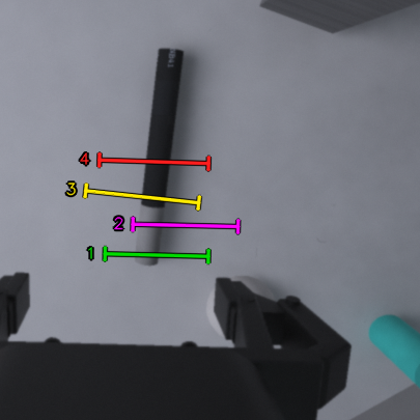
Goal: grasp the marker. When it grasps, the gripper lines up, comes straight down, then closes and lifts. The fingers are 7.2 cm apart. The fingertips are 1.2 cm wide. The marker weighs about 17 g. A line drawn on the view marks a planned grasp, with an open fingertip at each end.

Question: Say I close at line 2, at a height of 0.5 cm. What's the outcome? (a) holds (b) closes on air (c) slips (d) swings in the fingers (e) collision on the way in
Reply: a
